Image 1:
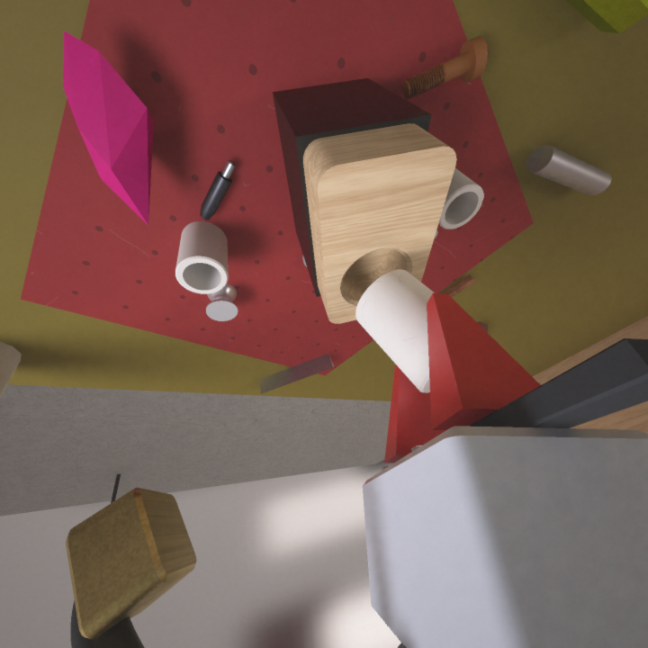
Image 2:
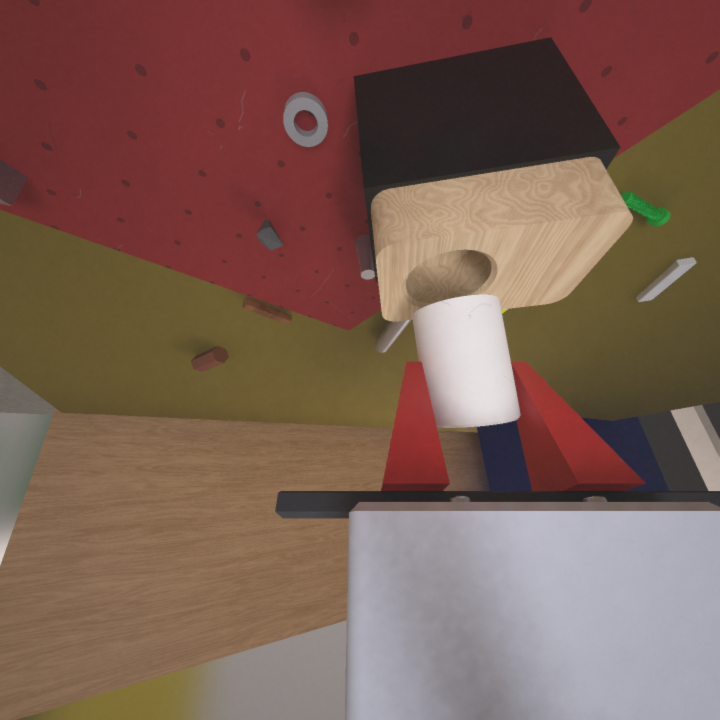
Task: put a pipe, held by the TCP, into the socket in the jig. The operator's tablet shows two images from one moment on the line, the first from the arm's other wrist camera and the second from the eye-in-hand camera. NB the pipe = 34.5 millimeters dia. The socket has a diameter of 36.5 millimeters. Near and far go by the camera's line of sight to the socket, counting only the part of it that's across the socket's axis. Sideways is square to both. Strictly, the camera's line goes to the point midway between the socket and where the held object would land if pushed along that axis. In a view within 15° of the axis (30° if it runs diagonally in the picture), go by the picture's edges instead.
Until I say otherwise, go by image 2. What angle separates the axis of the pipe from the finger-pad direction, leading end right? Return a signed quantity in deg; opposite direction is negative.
-6.9
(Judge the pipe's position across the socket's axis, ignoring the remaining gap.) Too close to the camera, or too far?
Too close.
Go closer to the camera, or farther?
Farther.
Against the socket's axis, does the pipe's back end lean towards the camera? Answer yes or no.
No
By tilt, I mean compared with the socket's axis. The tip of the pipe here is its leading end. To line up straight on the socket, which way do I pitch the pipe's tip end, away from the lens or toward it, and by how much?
Away from the lens, 16.1°
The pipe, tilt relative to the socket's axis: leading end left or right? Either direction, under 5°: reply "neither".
neither
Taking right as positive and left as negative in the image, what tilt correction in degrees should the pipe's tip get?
-2.4°
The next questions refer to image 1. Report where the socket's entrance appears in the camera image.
(376, 280)
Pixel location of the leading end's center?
(384, 299)
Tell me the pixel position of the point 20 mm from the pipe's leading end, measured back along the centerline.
(411, 325)
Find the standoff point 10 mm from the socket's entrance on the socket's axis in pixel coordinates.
(383, 293)
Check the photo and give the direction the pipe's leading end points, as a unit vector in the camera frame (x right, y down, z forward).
[-0.49, -0.64, 0.58]
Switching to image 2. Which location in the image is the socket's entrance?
(448, 283)
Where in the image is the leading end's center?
(453, 309)
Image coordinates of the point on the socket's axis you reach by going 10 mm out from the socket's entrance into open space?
(452, 302)
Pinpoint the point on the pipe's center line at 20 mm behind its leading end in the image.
(461, 357)
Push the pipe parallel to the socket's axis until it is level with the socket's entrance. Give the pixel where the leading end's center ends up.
(448, 282)
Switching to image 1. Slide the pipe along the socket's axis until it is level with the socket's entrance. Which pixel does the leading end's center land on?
(374, 281)
